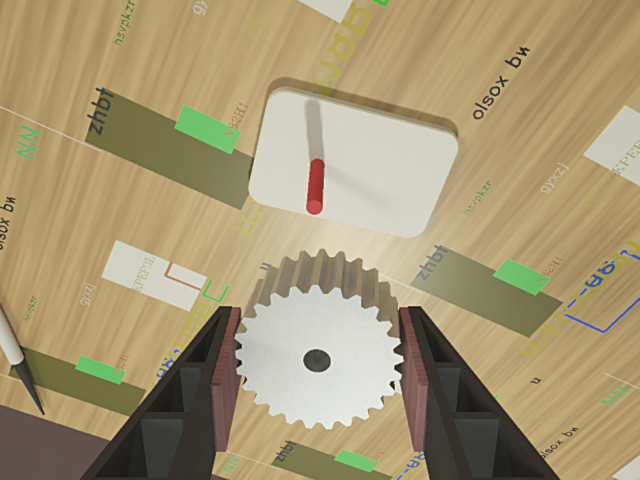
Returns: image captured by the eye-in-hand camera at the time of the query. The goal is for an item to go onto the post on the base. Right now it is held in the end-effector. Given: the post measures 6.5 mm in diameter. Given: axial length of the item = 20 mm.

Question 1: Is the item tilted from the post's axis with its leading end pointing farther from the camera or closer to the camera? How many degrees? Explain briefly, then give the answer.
Leading end at [323, 318]
20 mm back along its center line: [317, 360]
If it were straight, that would be at [321, 373]
The difference has a component of 10.9 px closer to the camera
At about 2.97 px/mm, that's 10.9 / 2.97 = 3.7 mm
Its back end leans asin(3.7 / 20) = 11° that way, so its leading end points farther from the camera
Final answer: 11° farther
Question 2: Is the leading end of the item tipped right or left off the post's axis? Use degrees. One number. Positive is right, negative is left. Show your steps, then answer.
Leading end at [323, 318]
20 mm back along its center line: [317, 360]
If it were straight, that would be at [321, 373]
The difference has a component of 5.2 px left
At about 4.17 px/mm, that's 5.2 / 4.17 = 1.2 mm
Its back end leans asin(1.2 / 20) = 3° that way, so its leading end points right
Final answer: 3
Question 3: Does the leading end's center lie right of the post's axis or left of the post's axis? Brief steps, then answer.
Leading end at [323, 318], post at [314, 207]
Gap along the axis ≈ 78.3 mm
Pushed straight on, it lands at [328, 178]
Its miss has a component of 12.6 px right
Scale that way ≈ 2.64 px/mm
Offset = 12.6 / 2.64 = 4.8 mm
Final answer: right
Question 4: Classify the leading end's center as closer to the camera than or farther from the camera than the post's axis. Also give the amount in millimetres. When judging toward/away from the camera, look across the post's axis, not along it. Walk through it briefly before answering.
Leading end at [323, 318], post at [314, 207]
Gap along the axis ≈ 78.3 mm
Pushed straight on, it lands at [328, 178]
Its miss has a component of 30.3 px closer to the camera
Scale that way ≈ 2.29 px/mm
Offset = 30.3 / 2.29 = 13.2 mm
Final answer: 13.2 mm closer
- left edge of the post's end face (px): [305, 207]
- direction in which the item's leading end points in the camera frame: [0.08, -0.40, 0.91]
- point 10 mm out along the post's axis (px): [313, 221]
